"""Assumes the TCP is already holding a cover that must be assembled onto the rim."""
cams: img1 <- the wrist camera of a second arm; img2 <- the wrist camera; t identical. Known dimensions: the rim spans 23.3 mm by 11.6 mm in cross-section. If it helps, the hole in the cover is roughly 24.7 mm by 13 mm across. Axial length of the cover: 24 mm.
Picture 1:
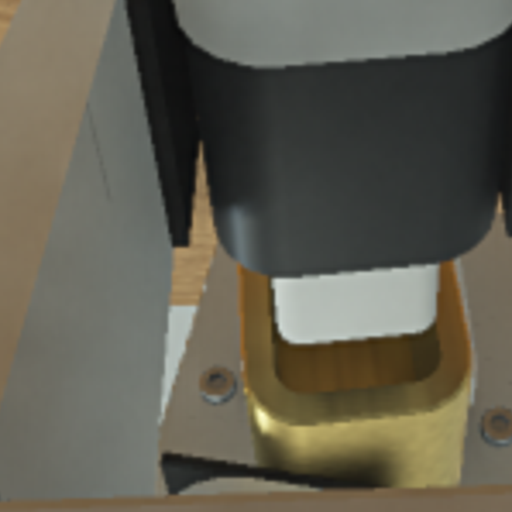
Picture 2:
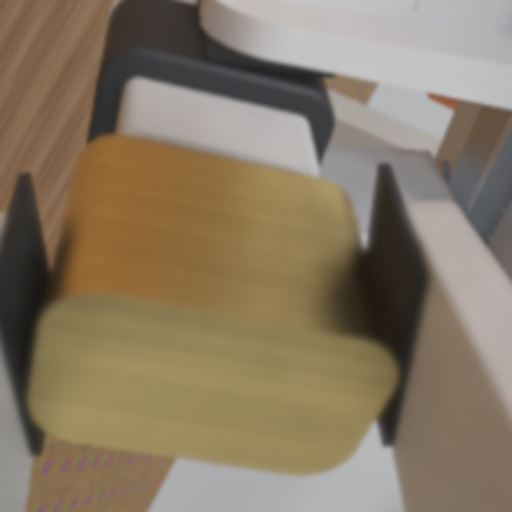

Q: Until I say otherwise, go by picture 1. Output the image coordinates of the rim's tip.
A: (343, 209)

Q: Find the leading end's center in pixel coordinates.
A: (344, 253)

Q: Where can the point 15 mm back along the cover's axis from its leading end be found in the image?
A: (347, 348)

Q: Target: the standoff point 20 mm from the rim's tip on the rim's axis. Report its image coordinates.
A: (347, 344)

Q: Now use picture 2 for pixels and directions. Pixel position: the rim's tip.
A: (211, 193)

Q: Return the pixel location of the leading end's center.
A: (207, 227)

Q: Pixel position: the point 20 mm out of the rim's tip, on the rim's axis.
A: (216, 307)

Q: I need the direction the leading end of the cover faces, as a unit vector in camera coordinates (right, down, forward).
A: [-0.01, -0.67, 0.74]

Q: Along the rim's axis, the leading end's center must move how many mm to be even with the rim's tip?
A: 6.8 mm

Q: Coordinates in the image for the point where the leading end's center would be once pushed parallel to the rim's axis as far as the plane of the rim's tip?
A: (206, 192)

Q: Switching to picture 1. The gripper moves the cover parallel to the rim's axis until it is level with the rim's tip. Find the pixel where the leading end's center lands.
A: (343, 202)

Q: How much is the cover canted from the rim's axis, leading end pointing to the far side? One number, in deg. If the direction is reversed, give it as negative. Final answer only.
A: 0

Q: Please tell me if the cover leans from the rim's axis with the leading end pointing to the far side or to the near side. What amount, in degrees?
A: 0°

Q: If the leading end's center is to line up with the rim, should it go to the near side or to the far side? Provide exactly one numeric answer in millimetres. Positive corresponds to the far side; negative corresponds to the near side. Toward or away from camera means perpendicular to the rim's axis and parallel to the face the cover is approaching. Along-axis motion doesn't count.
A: -0.6

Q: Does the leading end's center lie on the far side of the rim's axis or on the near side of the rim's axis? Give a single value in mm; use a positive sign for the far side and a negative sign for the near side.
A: 0.6

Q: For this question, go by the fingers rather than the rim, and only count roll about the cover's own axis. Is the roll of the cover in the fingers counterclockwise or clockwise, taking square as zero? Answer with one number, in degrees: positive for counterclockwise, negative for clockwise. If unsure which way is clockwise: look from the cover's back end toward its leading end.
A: -16

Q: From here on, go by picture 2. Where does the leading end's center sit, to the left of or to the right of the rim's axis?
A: left

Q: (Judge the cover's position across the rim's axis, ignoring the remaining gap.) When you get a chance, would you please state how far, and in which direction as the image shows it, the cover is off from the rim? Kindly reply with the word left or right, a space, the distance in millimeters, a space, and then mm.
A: left 0.6 mm

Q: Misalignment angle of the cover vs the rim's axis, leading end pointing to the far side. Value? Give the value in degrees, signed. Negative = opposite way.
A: 0
